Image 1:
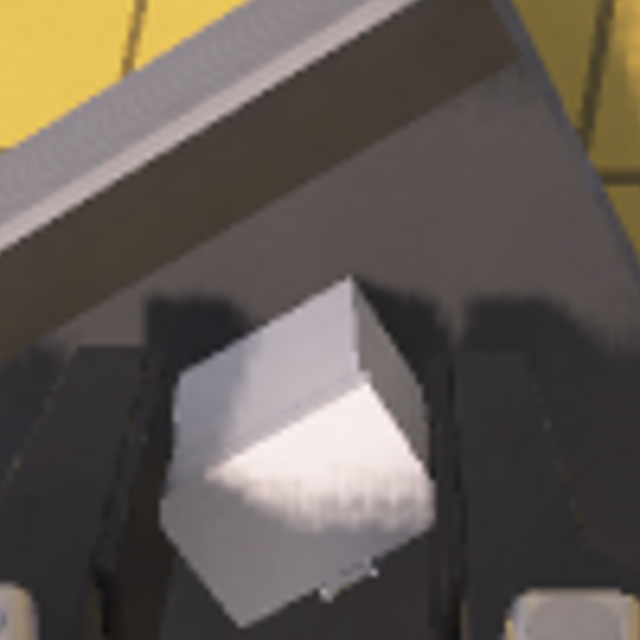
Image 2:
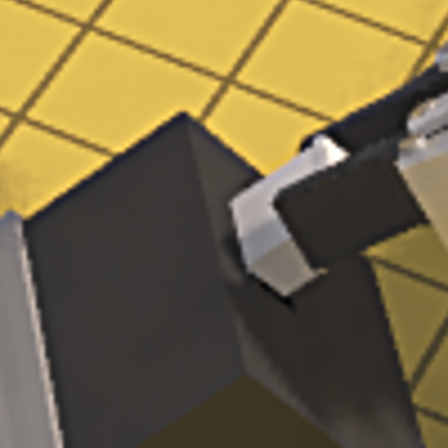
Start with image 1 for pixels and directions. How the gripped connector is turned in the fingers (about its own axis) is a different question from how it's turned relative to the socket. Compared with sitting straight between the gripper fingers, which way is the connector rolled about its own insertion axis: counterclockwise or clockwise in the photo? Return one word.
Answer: counterclockwise

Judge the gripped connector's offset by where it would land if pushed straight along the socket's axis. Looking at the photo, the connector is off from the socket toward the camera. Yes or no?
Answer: Yes

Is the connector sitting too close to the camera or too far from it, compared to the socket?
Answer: Too close

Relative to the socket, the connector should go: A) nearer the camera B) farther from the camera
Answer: B
